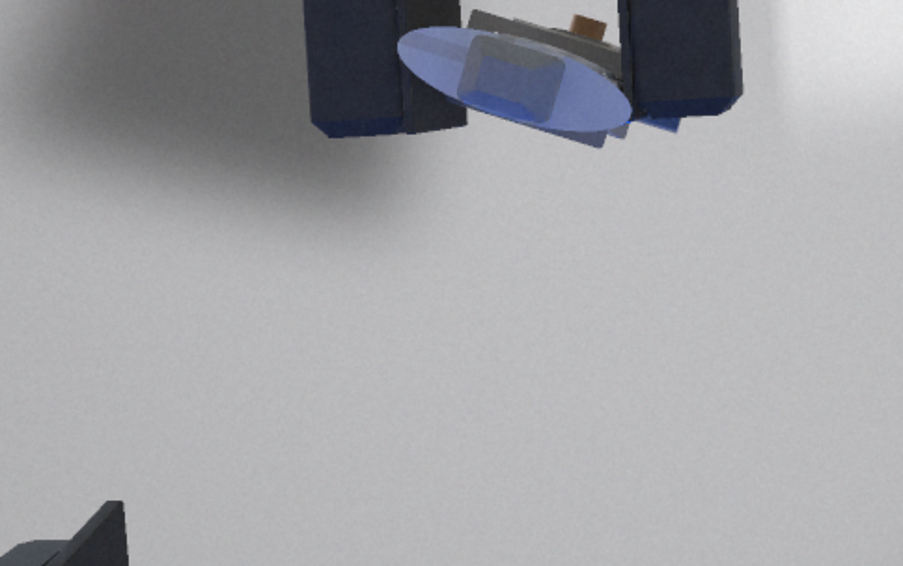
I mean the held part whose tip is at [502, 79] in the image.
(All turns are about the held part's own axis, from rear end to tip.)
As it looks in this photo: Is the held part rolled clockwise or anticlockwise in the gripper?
clockwise
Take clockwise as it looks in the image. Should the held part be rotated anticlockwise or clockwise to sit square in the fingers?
anticlockwise
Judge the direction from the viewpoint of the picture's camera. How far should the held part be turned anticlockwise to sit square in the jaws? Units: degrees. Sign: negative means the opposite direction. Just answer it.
21
